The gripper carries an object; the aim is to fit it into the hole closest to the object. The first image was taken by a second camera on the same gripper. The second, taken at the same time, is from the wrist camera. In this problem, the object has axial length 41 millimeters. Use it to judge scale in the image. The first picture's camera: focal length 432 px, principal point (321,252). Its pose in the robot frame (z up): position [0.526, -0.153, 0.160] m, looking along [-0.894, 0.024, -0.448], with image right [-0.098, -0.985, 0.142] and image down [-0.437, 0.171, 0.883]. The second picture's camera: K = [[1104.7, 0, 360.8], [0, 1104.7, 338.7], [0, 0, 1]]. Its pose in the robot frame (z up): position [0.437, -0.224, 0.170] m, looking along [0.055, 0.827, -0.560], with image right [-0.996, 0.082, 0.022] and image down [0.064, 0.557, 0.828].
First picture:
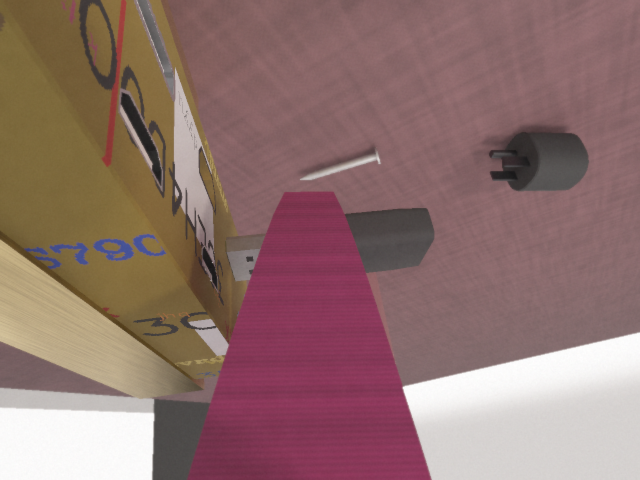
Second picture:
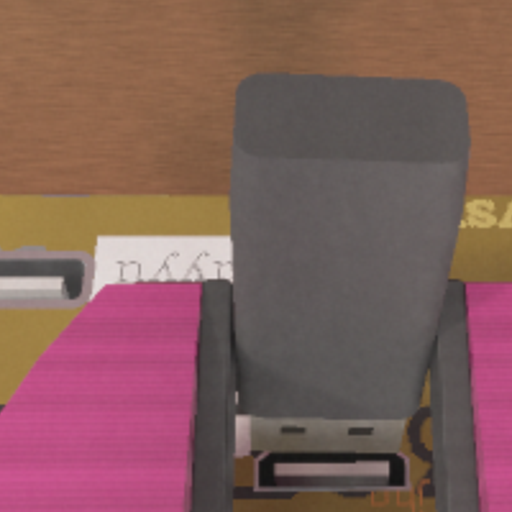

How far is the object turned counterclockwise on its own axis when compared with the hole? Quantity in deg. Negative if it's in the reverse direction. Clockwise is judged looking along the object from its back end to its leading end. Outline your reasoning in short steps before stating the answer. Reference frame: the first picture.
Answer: Across its leading end, its midline runs from (229,248) to (230,267)
Matched to the hole, that would run from (229,248) to (230,267)
So it's rolled about 0°
Answer: 0

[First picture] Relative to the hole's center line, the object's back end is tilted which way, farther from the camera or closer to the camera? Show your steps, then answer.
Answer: Leading end at (229,258)
30 mm back along its center line: (370,243)
If it were straight, that would be at (371,240)
The difference has a component of 1.0 px farther from the camera
At about 0.89 px/mm, that's 1.0 / 0.89 = 1.1 mm
Its back end leans asin(1.1 / 30) = 2° that way, so its leading end points closer to the camera
Answer: farther

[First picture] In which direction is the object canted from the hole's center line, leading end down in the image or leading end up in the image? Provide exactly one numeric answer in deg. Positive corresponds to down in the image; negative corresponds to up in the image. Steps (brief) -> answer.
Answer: Leading end at (229,258)
30 mm back along its center line: (370,243)
If it were straight, that would be at (371,240)
The difference has a component of 2.5 px down in the image
At about 4.66 px/mm, that's 2.5 / 4.66 = 0.5 mm
Its back end leans asin(0.5 / 30) = 1° that way, so its leading end points up in the image
Answer: -1
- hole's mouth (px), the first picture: (210,267)
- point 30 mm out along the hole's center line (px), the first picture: (352,250)
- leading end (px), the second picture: (324,432)
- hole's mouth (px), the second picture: (332,465)
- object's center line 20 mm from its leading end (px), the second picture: (335,310)
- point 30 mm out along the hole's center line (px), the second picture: (334,280)
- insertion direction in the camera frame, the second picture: [-0.03, 0.56, 0.83]
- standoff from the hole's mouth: 4.2 mm
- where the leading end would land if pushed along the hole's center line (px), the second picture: (324,453)
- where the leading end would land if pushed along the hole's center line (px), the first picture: (209,260)

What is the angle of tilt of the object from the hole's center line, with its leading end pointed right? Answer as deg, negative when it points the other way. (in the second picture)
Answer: -2

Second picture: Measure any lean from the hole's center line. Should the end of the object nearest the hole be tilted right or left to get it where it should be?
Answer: right

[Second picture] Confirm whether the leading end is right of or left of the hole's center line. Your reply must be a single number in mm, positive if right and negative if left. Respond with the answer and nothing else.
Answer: -0.7
